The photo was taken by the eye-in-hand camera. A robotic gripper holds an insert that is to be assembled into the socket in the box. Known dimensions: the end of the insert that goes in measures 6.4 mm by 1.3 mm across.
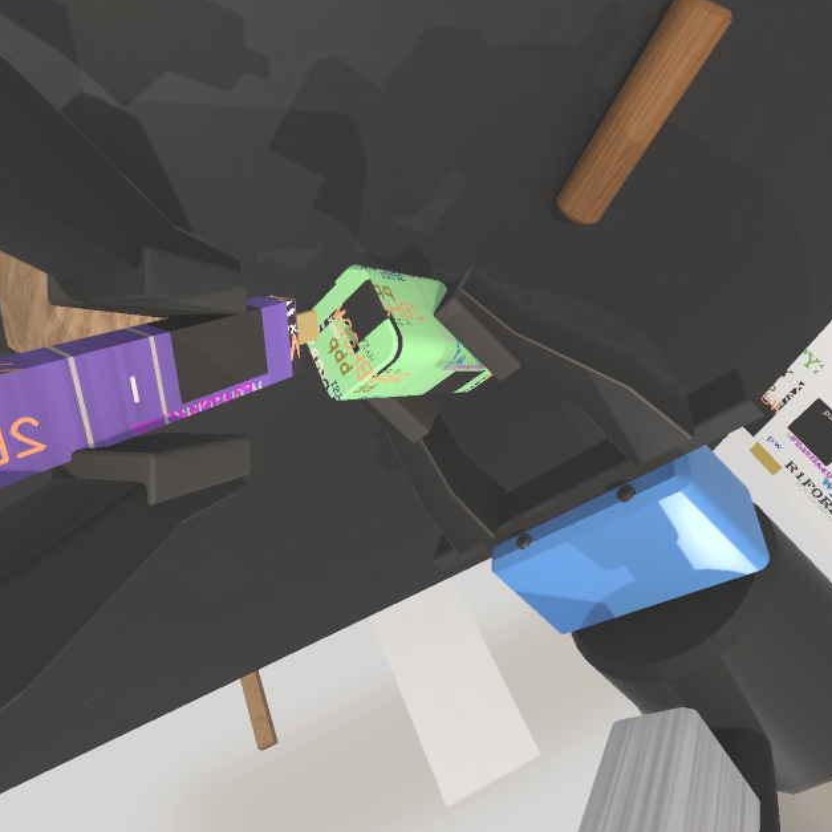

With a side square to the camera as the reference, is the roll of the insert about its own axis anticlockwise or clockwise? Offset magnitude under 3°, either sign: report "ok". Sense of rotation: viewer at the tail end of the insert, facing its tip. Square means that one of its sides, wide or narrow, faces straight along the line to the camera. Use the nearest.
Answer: clockwise
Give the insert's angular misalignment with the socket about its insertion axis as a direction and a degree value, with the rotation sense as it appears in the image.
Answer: clockwise 44 deg
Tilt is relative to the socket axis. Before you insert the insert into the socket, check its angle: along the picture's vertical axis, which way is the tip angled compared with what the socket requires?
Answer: Up
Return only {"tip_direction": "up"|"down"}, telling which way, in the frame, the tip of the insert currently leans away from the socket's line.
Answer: {"tip_direction": "up"}
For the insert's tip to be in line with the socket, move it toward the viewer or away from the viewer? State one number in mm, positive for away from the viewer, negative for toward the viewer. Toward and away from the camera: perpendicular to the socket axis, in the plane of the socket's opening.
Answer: 0.5
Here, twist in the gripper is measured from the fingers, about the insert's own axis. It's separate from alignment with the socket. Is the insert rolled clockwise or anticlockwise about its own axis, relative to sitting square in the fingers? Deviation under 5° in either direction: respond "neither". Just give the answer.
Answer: clockwise
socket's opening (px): (351, 338)
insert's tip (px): (315, 324)
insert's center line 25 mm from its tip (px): (217, 354)
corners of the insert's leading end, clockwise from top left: (312, 309), (317, 310), (318, 338), (314, 337)
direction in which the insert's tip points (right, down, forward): [0.65, -0.29, 0.70]
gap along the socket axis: 11.5 mm
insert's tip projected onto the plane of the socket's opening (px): (353, 326)
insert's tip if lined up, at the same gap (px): (313, 336)
